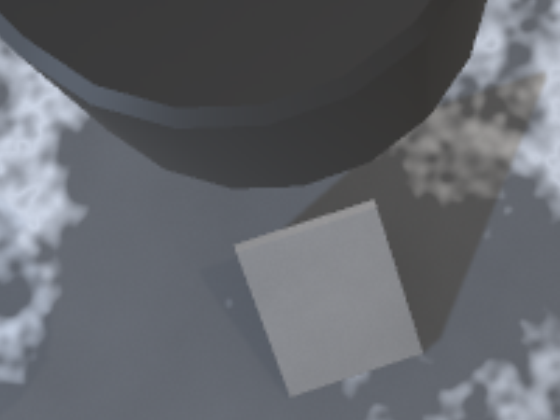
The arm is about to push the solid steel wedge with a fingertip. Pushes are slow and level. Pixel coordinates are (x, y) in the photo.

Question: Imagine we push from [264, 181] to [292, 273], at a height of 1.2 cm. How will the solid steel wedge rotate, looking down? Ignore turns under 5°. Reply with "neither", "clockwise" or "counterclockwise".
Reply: counterclockwise
